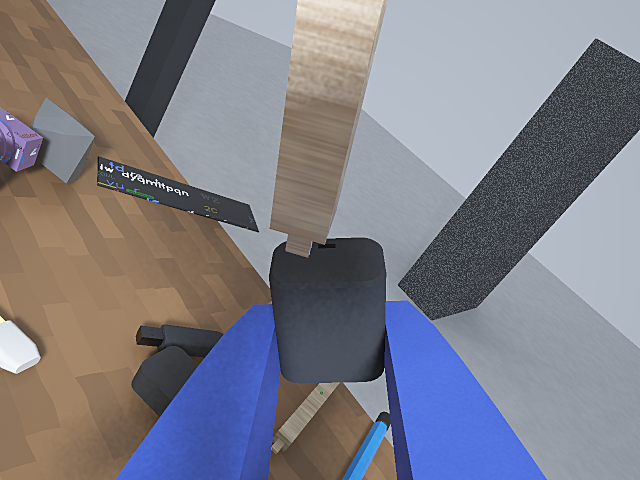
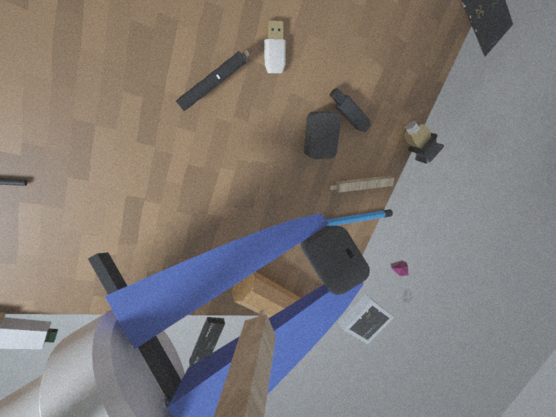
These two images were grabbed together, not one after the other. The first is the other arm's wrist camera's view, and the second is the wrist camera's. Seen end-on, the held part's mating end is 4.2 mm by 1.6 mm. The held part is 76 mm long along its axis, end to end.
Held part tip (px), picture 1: [297, 251]
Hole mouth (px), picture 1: [326, 245]
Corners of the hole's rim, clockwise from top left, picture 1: [318, 244], [335, 243], [335, 247], [318, 248]
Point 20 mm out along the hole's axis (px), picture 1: [323, 180]
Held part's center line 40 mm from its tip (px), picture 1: [339, 30]
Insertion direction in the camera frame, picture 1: [0.05, 0.85, 0.53]
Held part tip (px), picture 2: [263, 314]
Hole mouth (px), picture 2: [349, 253]
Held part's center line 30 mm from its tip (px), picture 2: [248, 381]
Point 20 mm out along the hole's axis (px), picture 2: [361, 258]
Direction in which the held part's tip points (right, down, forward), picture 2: [0.09, -0.25, 0.96]
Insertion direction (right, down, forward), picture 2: [0.00, 0.05, 1.00]
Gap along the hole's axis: 28 mm
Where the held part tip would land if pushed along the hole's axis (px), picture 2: [266, 295]
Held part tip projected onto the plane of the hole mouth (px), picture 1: [307, 364]
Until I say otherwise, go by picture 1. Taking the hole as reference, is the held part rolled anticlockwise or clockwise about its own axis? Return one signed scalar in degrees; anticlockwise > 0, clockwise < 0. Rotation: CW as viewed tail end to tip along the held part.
-12
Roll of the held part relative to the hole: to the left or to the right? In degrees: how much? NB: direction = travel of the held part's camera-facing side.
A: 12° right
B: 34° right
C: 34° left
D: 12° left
D
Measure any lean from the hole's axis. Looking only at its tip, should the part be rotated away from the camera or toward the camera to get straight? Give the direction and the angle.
Toward the camera, 15°
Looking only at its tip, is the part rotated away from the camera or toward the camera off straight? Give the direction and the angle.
Away from the camera, 15°
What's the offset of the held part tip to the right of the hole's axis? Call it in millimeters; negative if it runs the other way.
-6
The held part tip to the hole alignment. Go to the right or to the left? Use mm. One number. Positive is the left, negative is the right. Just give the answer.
-6
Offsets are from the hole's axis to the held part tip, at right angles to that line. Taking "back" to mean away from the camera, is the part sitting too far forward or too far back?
too far forward
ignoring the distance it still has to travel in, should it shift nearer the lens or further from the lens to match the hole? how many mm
further from the lens, 45 mm
